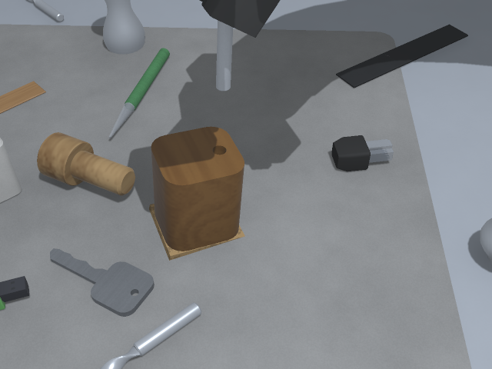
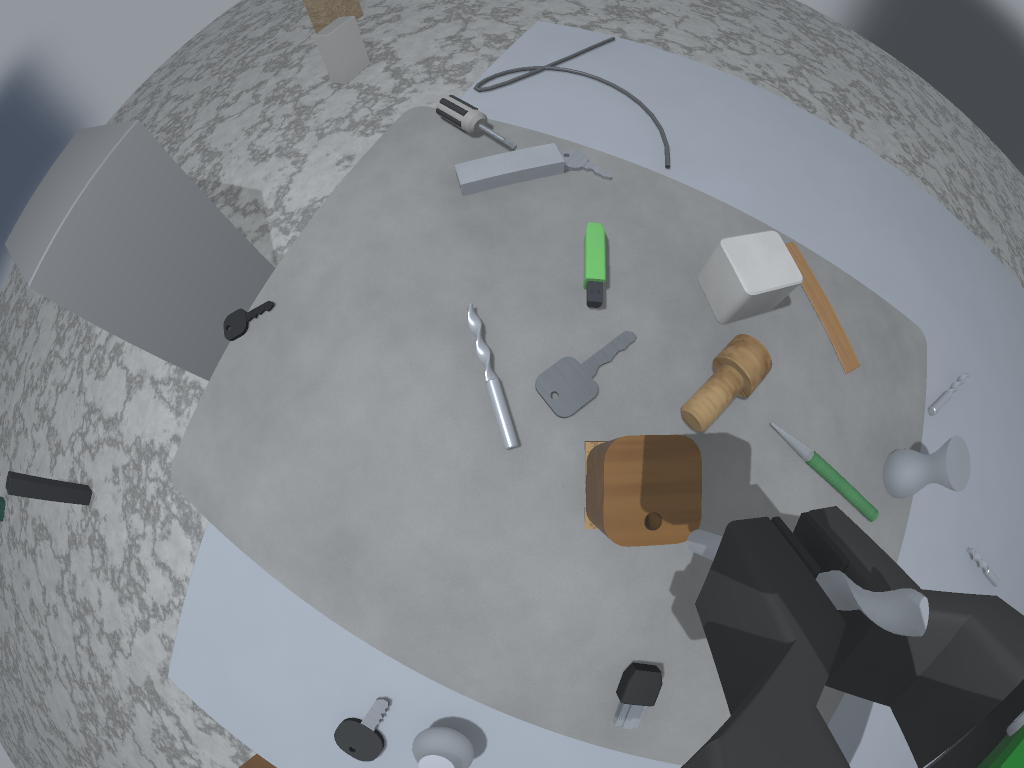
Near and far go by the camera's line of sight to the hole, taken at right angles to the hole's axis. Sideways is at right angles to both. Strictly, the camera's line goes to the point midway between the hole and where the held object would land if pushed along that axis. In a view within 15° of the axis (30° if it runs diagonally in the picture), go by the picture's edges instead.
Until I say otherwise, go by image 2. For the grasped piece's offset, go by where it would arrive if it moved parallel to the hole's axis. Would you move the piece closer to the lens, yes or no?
Yes

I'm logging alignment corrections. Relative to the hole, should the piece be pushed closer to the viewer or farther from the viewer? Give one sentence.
It should be pushed closer to the viewer.

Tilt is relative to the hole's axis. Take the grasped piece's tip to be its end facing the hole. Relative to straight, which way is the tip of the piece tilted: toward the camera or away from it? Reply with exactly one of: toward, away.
toward

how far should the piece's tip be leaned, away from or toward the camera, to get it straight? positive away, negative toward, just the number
+3°

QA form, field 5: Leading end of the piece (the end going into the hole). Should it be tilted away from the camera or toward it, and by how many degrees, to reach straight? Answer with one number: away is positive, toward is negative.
3°
